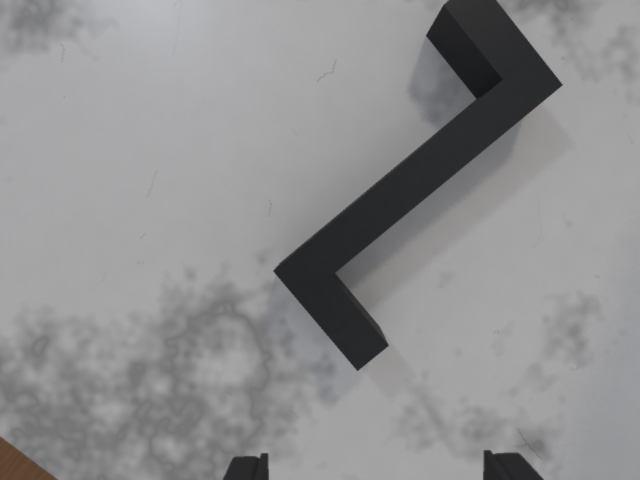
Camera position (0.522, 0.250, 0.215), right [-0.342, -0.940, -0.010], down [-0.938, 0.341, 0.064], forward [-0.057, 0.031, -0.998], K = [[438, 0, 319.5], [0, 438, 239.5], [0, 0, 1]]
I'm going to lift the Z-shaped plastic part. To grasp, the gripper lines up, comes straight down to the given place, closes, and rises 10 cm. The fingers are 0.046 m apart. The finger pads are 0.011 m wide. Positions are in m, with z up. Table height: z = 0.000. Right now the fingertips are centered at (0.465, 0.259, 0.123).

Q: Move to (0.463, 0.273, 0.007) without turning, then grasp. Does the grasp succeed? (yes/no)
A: no

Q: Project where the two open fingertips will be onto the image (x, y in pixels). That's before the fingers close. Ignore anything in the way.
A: (273, 343) and (369, 341)

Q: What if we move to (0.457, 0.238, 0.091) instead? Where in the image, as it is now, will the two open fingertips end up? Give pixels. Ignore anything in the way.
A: (360, 408) and (519, 406)

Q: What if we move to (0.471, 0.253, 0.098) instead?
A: (293, 391) and (462, 389)

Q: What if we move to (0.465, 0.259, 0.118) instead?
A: (272, 460) and (473, 458)

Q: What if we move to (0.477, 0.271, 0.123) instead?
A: (198, 441) and (412, 438)

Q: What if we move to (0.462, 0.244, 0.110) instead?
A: (336, 431) and (523, 429)

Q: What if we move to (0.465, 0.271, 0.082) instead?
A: (250, 408) and (398, 406)

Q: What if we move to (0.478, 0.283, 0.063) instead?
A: (213, 360) and (342, 358)
